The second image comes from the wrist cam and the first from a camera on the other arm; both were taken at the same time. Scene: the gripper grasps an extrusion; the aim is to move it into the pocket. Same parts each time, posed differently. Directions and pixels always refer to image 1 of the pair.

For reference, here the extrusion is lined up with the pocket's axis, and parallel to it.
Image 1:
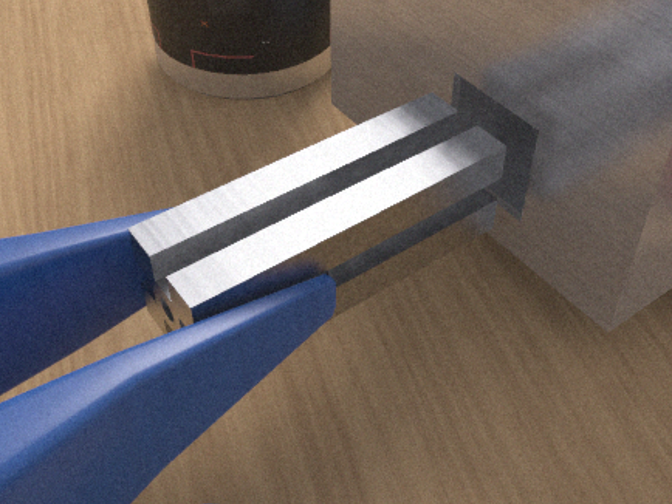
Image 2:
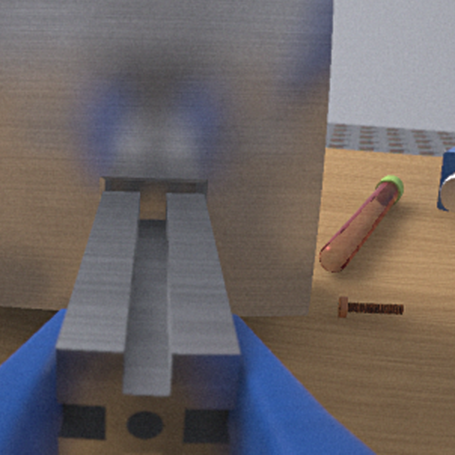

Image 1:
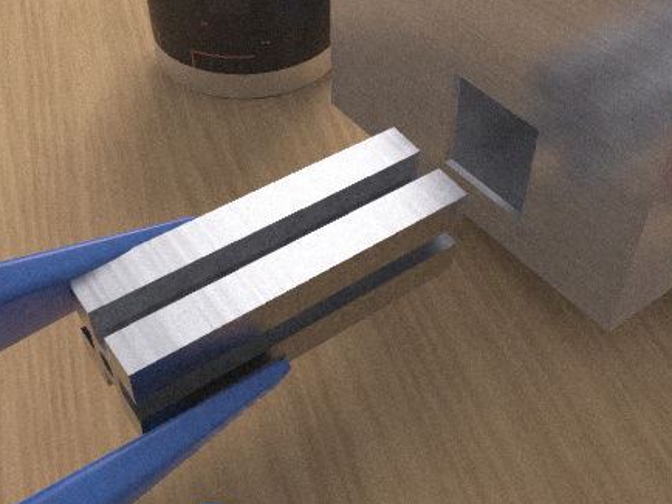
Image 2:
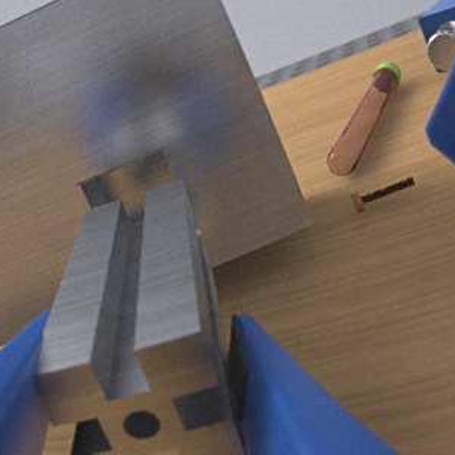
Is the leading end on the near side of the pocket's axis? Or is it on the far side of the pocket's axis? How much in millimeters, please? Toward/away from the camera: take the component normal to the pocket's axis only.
0 mm
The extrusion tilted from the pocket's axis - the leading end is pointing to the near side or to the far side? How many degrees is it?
0 degrees
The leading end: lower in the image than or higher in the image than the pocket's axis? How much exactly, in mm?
Lower, 3 mm
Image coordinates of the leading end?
[422, 198]
